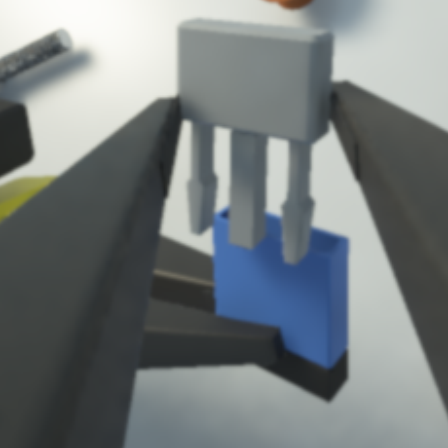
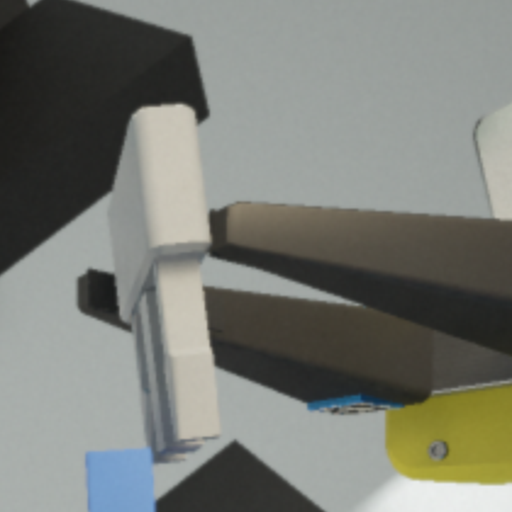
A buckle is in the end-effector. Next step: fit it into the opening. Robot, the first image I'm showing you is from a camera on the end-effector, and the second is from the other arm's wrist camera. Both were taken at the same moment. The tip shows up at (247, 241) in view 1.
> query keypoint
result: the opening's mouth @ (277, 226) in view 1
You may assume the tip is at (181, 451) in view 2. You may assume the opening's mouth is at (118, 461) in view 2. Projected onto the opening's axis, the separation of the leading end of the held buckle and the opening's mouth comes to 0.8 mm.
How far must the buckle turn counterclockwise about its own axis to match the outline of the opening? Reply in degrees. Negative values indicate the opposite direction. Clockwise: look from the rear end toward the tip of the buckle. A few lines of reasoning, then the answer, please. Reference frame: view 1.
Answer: Across its tip, its midline runs from (196, 227) to (302, 258)
Matched to the opening, that would run from (201, 224) to (298, 261)
So it's rolled about 8° counterclockwise
Answer: -8
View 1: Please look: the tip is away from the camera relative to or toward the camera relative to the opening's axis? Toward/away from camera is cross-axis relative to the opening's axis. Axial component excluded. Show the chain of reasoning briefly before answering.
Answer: View 1: tip at (247, 241), opening at (277, 226)
View 2: tip at (181, 451), opening at (118, 461)
Let g be the gap along the axis, d the offset away from view 1's camera, and s the offset to the right in view 1
s ≈ -6.7 mm
In view 1 it looks -3.0 mm out along the axis: 0.87 g + 0.49 d + 0.01 s = -3.0
In view 2 it looks 9.9 mm across the axis (right is positive): -0.82 d - 0.57 s = 9.9
Solving: g = 0.8 mm, d = -7.4 mm
Answer: Toward
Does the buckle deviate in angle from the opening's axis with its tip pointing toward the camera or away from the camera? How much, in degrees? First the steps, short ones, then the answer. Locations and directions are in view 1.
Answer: Tip at (247, 241)
30 mm back along its center line: (250, 106)
If it were straight, that would be at (241, 107)
The difference has a component of 1.8 px away from the camera
At about 1.59 px/mm, that's 1.8 / 1.59 = 1.1 mm
Its rear end leans asin(1.1 / 30) = 2° that way, so its tip points toward the camera
Answer: Toward, 2°
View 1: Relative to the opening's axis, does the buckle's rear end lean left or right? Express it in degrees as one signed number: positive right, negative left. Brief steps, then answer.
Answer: Tip at (247, 241)
30 mm back along its center line: (250, 106)
If it were straight, that would be at (241, 107)
The difference has a component of 8.6 px right
At about 4.95 px/mm, that's 8.6 / 4.95 = 1.7 mm
Its rear end leans asin(1.7 / 30) = 3° that way, so its tip points left
Answer: 3
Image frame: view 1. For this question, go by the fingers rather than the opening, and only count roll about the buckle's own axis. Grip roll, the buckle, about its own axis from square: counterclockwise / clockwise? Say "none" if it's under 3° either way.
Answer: Clockwise
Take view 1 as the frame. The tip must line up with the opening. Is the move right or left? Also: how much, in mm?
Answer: Right, 6.7 mm
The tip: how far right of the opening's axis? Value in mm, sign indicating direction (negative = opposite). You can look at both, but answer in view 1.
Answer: -6.7
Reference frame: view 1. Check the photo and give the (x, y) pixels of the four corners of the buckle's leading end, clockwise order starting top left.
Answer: (189, 232), (204, 221), (308, 251), (296, 265)
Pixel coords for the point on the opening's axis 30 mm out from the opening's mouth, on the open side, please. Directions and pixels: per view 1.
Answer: (273, 99)
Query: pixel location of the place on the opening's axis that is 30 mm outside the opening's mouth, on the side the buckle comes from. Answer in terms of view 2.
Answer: (108, 274)
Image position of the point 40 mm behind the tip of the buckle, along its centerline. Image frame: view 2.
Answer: (150, 202)
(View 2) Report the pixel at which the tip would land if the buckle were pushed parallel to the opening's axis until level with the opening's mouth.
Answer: (181, 456)
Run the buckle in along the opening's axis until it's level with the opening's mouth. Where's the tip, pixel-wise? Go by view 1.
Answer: (247, 245)
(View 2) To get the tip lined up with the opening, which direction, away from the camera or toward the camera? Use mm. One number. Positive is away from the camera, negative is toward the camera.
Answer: 0.8
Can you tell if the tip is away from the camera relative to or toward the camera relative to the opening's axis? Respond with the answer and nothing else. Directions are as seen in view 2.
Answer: Toward
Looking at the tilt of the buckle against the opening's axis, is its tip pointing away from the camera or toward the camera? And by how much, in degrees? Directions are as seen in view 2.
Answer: Toward, 1°
